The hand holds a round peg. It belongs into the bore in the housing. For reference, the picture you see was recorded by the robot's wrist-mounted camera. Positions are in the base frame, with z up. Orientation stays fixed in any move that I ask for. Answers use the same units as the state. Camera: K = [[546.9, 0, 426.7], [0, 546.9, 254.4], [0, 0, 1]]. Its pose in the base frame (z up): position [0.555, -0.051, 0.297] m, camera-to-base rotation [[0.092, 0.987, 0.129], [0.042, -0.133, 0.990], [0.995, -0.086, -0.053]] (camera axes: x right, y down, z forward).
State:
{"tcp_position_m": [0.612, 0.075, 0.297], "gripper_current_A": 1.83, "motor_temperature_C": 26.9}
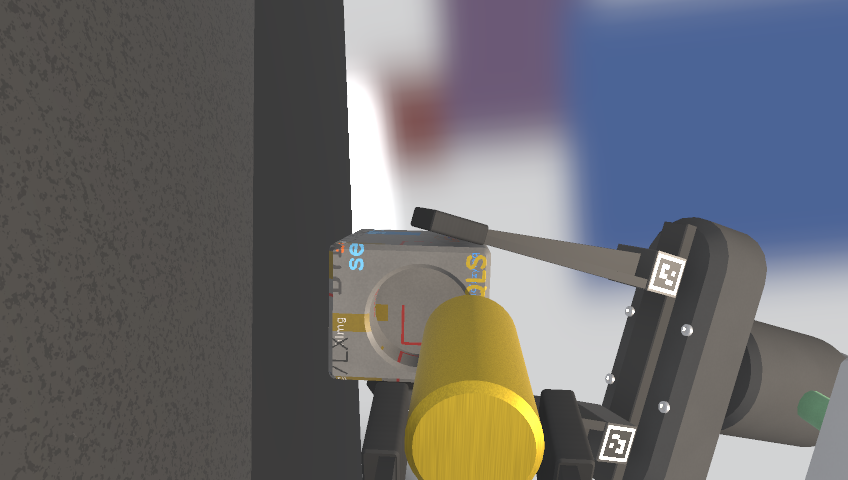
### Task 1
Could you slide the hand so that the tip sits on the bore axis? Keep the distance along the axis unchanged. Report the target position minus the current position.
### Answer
[-0.005, 0.000, -0.017]
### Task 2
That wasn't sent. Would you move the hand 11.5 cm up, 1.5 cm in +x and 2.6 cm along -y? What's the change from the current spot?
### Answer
[0.015, -0.026, 0.115]
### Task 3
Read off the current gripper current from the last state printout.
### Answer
1.83 A
